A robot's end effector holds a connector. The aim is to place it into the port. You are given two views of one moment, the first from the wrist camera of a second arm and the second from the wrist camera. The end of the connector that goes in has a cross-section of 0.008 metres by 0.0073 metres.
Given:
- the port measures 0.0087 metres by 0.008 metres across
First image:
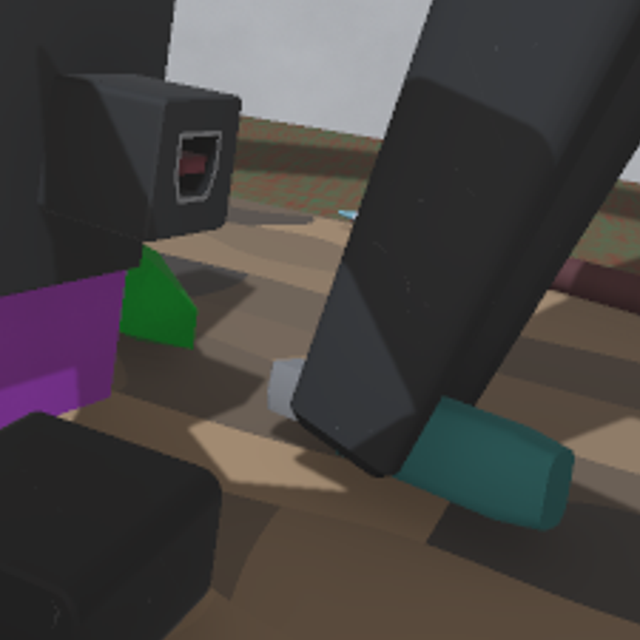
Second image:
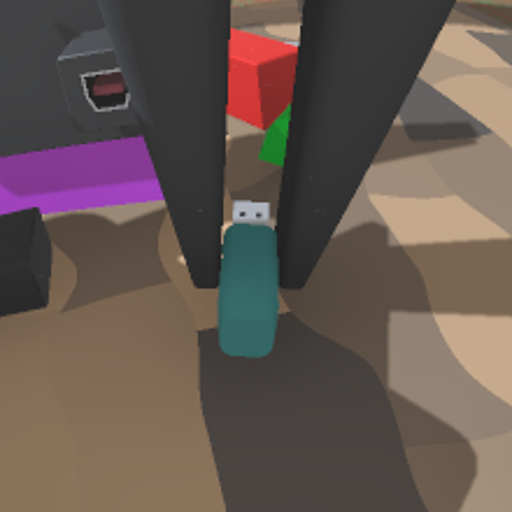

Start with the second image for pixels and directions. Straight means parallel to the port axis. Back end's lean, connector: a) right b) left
b
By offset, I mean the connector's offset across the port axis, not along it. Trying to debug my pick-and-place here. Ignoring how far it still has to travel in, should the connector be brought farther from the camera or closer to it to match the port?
Closer
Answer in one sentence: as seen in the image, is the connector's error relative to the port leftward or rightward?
Its error is rightward.
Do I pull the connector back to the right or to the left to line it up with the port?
left
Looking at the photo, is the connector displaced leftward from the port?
No
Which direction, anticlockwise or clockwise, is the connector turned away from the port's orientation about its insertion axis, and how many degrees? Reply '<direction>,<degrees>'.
clockwise,8
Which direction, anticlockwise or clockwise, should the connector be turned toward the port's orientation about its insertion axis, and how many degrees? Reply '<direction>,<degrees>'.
anticlockwise,8
